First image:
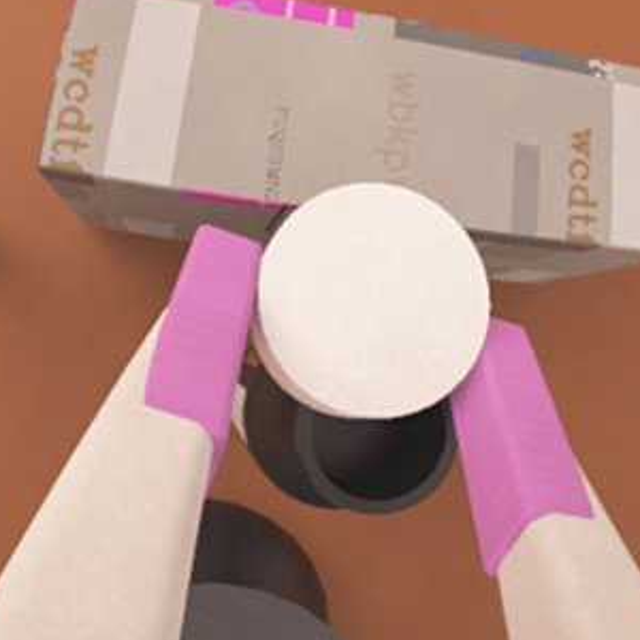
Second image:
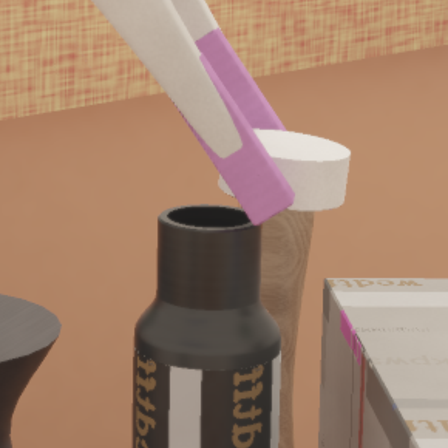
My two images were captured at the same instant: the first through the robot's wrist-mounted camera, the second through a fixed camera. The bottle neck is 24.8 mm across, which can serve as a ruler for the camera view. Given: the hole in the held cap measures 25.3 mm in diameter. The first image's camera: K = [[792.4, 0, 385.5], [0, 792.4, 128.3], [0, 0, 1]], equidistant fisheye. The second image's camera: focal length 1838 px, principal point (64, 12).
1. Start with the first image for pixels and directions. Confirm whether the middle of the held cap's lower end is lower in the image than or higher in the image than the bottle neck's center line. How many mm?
Higher, 18 mm
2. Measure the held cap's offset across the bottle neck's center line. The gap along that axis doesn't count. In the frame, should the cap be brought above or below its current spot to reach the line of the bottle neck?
Below
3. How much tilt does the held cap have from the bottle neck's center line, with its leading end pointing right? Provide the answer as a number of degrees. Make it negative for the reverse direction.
-1
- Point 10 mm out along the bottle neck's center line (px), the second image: (210, 175)
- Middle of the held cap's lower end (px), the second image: (280, 193)
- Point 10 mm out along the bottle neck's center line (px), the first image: (398, 442)
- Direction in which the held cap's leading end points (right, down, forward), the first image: [-0.27, 0.35, 0.90]
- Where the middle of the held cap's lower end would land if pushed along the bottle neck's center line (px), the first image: (349, 311)
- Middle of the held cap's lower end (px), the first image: (355, 310)
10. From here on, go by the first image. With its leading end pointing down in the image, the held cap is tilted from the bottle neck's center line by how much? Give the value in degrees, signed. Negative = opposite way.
+5
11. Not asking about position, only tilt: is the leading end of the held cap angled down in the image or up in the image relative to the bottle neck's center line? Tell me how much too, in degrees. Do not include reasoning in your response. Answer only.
Down, 5 degrees
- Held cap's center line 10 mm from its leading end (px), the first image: (374, 300)
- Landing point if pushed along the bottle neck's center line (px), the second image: (280, 210)
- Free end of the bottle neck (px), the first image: (380, 434)
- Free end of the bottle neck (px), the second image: (209, 216)
